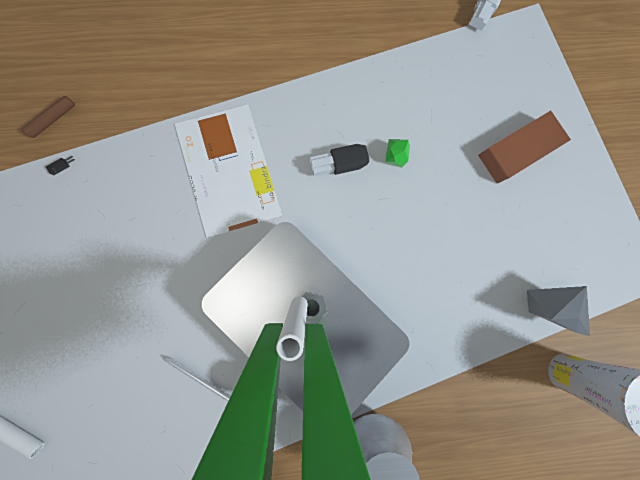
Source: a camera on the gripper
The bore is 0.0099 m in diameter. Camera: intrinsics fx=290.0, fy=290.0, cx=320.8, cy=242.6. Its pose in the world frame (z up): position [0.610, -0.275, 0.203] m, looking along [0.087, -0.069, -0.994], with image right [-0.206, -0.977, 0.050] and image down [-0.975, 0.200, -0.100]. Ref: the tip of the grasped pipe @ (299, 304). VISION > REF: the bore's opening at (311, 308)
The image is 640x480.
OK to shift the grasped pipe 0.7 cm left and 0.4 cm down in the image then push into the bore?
No. That move goes the wrong way. Swing the grasped pipe's tail end 7° up in the image, pivoting on its leading end. Move the grasped pipe 0.7 cm right and 0.4 cm down in the image. Then push it straight in.
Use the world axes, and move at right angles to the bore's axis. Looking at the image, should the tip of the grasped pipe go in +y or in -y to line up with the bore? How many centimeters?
-y, 0.6 cm
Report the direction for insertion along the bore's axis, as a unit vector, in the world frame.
[0.00, 0.00, -1.00]
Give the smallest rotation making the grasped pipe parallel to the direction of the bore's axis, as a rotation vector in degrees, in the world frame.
[3, 7, 0]
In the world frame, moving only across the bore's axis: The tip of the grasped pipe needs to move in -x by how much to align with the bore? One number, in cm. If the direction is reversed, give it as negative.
0.5
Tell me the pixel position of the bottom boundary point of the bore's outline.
(311, 316)
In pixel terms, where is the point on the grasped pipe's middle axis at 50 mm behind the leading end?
(291, 337)
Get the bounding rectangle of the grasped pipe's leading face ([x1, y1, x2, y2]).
[290, 296, 307, 312]
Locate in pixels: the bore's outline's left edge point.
(302, 308)
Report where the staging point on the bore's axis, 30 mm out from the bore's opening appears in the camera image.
(312, 315)
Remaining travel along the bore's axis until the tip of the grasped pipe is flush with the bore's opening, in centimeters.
Hard to tell when looking along the axis: roughly 0.9 to 2.7 cm. A look from the side would settle it.
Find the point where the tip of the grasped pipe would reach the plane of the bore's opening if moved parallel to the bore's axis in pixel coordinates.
(299, 301)
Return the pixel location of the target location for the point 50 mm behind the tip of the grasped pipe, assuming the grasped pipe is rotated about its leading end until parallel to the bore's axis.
(295, 319)
